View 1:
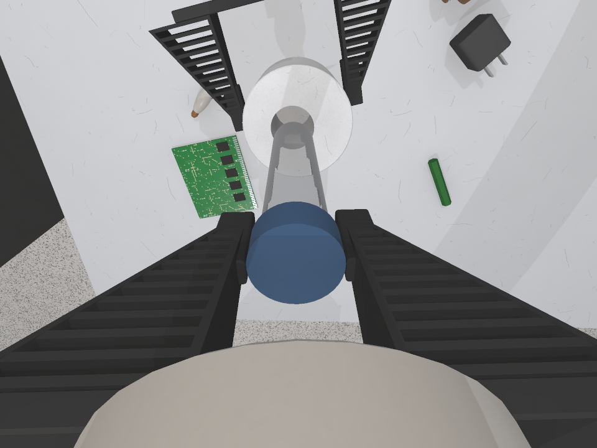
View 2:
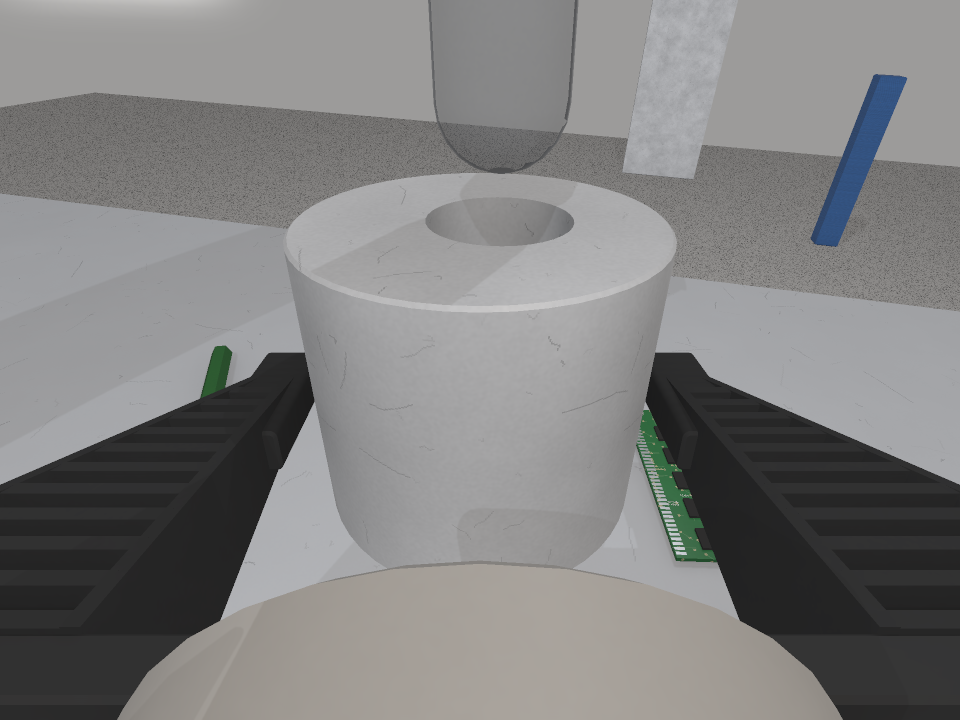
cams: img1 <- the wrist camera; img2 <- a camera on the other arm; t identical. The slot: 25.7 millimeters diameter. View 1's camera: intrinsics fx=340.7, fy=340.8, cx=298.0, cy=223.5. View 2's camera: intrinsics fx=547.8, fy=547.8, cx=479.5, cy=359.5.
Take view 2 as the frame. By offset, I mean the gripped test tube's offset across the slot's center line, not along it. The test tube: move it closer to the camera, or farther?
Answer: Closer
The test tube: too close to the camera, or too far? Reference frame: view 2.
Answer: Too far
